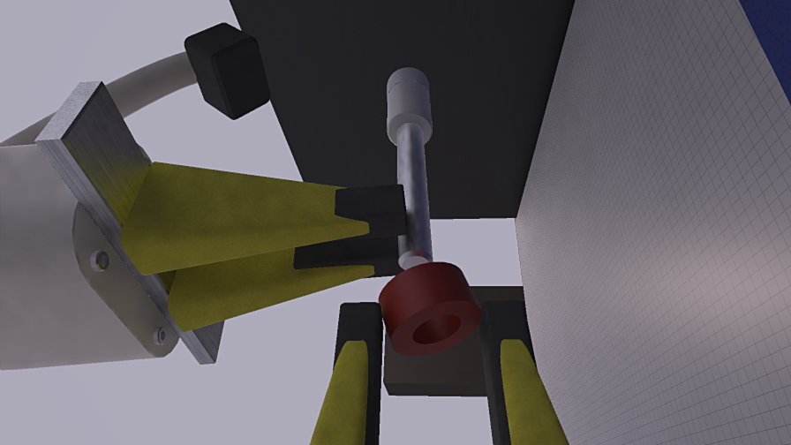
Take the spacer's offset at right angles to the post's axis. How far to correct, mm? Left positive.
1.1 mm
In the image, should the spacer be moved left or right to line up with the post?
Left
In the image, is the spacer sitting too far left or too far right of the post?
Right
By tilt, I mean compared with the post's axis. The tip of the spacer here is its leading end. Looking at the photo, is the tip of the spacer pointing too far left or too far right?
It's pointing too far left.
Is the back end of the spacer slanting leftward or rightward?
It slants rightward.
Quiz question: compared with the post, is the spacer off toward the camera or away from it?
Toward it
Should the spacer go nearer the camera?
No
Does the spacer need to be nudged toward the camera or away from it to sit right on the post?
Away from it
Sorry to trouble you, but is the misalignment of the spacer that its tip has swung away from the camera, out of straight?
No
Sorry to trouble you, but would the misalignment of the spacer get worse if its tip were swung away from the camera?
No
